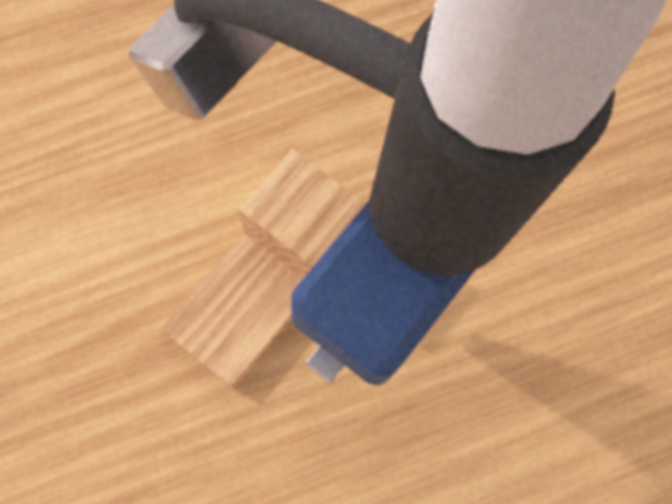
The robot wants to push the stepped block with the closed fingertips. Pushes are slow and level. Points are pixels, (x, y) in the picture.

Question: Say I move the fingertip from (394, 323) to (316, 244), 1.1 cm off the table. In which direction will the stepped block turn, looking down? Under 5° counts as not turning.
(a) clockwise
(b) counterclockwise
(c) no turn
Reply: b
